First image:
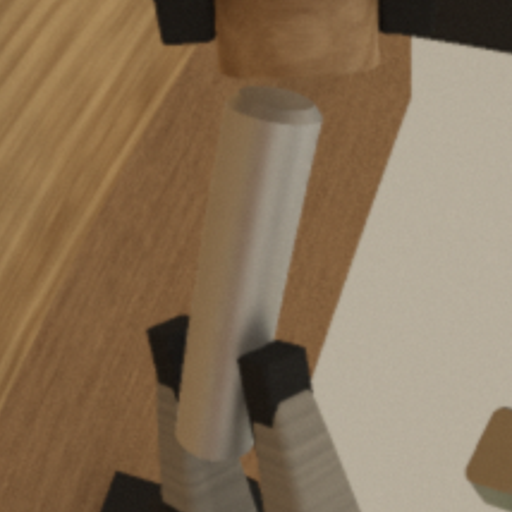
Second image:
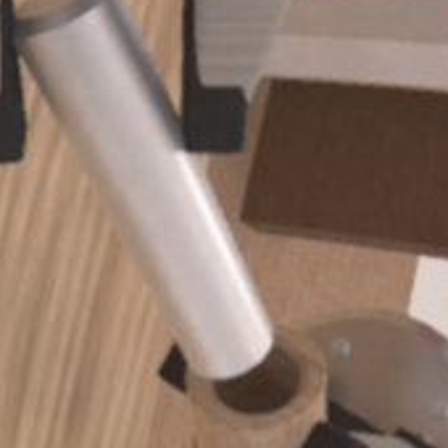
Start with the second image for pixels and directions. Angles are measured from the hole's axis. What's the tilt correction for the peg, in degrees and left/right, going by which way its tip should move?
14° left
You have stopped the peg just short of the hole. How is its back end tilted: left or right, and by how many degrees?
Left, 14°
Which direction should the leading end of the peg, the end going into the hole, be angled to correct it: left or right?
left
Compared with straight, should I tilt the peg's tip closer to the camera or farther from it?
Farther from the camera.
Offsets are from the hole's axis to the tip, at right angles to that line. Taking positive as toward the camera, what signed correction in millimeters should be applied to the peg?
+2 mm
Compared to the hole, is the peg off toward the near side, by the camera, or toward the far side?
Toward the far side, 2 mm.
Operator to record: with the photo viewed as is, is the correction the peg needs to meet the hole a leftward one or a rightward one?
Rightward
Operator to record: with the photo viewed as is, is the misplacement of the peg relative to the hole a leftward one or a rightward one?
Leftward
